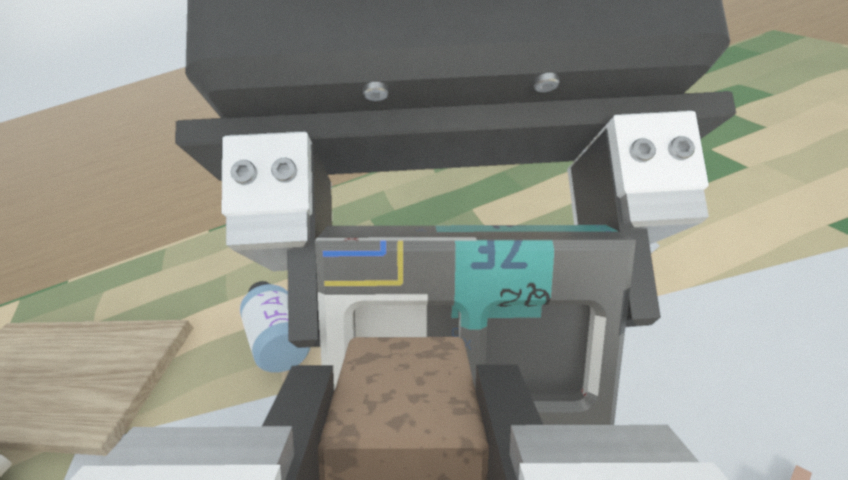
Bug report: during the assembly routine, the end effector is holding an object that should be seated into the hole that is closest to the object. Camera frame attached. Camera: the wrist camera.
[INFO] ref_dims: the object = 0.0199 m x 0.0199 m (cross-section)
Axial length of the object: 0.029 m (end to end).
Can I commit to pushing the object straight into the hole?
Yes. It's lined up and straight, so push it straight in.
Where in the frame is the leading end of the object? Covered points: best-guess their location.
(406, 387)
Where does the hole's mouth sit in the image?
(406, 358)
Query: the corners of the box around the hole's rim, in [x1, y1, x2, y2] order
[350, 307, 461, 406]
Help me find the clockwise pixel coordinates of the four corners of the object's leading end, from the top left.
(353, 339), (459, 339), (456, 431), (356, 432)
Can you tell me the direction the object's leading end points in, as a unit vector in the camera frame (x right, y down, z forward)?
[-0.01, -0.25, 0.97]
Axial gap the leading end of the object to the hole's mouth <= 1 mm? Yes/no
no
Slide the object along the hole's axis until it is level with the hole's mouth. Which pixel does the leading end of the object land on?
(407, 356)
